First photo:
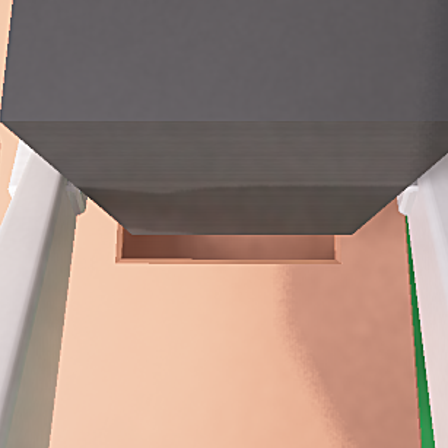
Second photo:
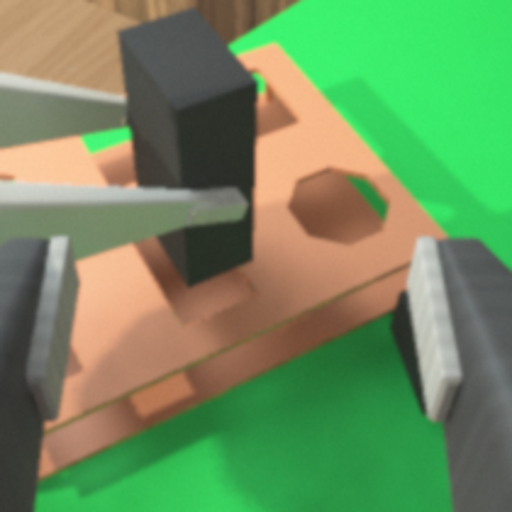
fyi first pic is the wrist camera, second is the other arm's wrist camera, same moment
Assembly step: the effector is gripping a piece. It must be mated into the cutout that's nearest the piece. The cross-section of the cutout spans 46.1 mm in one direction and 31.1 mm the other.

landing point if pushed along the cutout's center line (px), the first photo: (239, 184)
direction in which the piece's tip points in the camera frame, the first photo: [0.00, 0.34, 0.94]
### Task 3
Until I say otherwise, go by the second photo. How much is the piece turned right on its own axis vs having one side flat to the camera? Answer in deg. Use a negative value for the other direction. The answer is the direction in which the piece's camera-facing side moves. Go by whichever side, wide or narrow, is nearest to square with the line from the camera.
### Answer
+24
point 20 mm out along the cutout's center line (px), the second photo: (191, 233)
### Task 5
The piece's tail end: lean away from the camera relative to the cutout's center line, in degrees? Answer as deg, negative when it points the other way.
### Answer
+2
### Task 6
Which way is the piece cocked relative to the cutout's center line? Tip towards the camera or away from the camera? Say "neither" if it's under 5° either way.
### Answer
neither
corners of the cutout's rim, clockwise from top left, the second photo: (132, 239), (201, 211), (256, 293), (183, 325)
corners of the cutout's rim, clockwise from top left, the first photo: (127, 116), (331, 118), (337, 259), (120, 258)
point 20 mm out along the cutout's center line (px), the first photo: (230, 168)
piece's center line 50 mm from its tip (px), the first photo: (242, 88)
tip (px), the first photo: (242, 165)
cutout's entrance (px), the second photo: (193, 265)
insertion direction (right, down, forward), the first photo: [-0.03, 0.34, 0.94]
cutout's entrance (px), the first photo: (229, 186)
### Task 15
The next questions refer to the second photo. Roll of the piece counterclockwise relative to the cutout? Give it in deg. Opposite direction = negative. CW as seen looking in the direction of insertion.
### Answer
0
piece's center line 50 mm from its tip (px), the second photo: (189, 136)
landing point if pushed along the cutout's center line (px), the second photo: (196, 269)
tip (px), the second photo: (195, 235)
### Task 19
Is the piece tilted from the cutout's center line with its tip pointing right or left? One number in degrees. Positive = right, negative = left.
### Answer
+1
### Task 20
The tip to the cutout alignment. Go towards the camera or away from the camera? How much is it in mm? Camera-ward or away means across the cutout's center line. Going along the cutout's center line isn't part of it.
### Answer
away, 1.9 mm
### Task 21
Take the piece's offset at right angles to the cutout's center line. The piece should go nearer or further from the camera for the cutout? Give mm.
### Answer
Further, 1.9 mm.
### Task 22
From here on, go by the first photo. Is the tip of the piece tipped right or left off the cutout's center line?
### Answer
right
